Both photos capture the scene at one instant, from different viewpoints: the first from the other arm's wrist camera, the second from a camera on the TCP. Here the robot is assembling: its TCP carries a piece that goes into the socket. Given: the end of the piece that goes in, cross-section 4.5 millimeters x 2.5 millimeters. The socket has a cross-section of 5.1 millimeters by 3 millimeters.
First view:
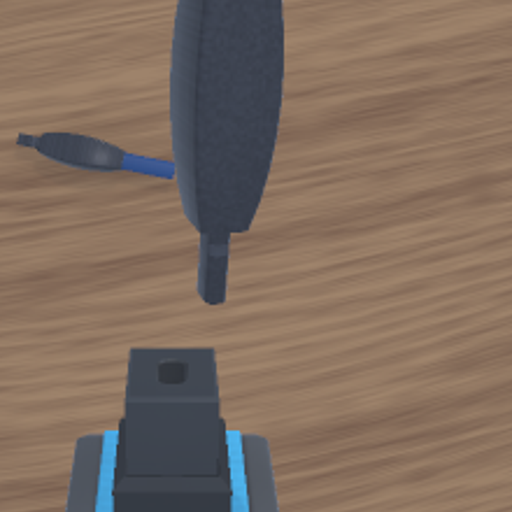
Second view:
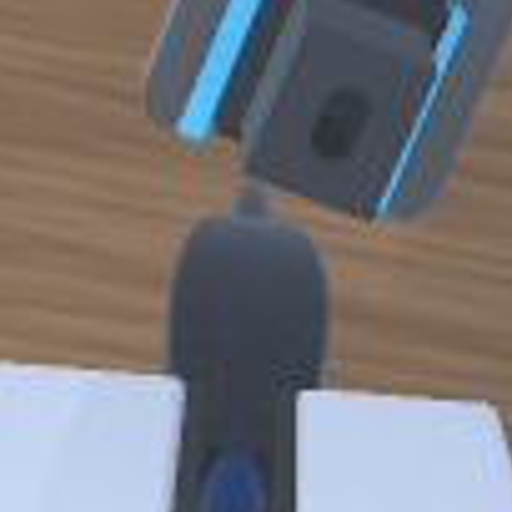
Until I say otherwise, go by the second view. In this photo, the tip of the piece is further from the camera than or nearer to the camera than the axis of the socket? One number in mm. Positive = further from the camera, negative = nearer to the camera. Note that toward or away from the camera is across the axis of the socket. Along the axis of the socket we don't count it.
3.3
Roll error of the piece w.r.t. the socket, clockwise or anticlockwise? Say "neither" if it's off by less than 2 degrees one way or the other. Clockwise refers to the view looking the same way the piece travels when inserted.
anticlockwise
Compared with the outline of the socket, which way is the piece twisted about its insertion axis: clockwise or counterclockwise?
It's twisted counterclockwise.
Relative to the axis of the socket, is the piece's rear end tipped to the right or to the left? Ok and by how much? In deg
3 degrees left
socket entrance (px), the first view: (172, 371)
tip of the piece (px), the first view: (210, 296)
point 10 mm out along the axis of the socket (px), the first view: (172, 287)
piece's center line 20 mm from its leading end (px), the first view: (222, 121)
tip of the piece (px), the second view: (249, 216)
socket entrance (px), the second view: (340, 125)
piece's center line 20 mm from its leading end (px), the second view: (241, 340)
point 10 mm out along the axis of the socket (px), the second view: (349, 178)
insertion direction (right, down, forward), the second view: [-0.01, -0.23, 0.97]
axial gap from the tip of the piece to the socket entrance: 6.1 mm
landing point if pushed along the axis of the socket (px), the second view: (247, 182)
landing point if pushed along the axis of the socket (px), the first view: (210, 344)
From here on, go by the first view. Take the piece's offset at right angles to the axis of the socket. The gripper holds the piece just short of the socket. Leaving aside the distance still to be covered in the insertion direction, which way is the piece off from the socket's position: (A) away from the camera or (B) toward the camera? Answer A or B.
A
